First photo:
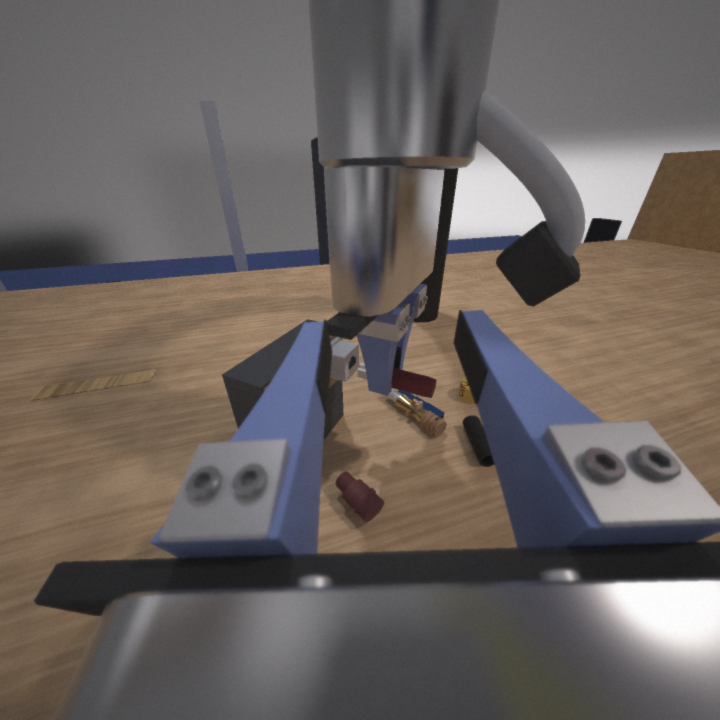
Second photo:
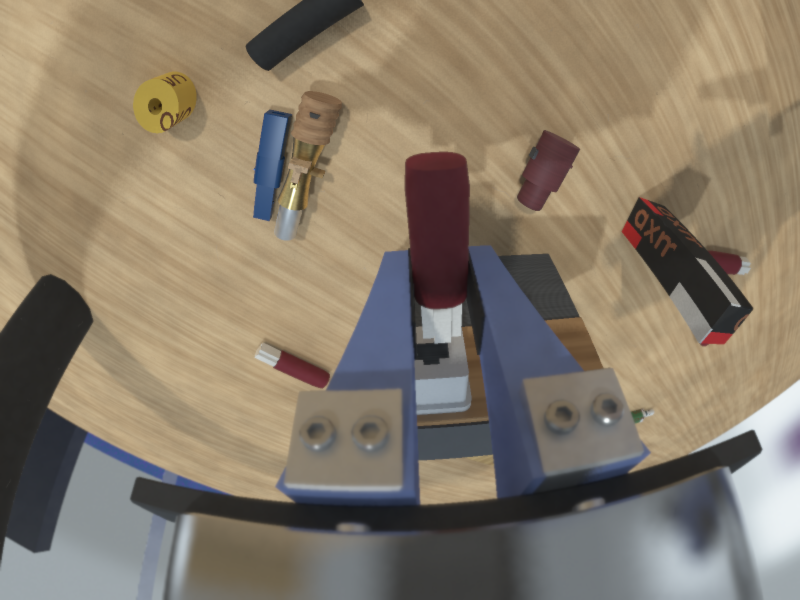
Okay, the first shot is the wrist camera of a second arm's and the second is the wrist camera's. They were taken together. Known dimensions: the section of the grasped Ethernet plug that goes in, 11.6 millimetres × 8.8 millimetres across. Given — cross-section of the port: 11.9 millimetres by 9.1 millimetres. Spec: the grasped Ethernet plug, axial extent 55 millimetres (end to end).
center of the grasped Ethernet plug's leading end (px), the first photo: (360, 369)
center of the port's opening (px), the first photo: (352, 363)
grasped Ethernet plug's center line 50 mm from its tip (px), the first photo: (426, 386)
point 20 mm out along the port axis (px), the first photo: (376, 369)
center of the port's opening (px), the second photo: (430, 350)
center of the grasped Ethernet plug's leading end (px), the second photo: (441, 330)
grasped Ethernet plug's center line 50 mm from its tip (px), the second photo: (436, 180)
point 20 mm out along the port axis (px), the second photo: (428, 307)
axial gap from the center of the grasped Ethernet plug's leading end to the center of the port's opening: 8.7 mm
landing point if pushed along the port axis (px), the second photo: (441, 347)
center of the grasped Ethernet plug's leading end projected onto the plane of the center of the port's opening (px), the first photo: (350, 366)
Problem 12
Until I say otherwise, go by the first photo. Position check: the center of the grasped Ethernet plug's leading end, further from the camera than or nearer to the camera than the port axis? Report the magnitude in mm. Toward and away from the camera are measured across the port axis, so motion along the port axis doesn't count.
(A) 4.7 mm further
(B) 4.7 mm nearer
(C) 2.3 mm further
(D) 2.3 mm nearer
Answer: D
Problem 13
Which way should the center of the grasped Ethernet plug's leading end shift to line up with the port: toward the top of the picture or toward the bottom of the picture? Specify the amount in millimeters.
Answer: up, 3.1 mm
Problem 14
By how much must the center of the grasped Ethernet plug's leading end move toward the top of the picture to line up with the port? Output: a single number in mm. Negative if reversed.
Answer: 3.1
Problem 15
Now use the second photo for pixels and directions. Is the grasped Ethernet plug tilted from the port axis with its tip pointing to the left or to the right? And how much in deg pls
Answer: 0 deg
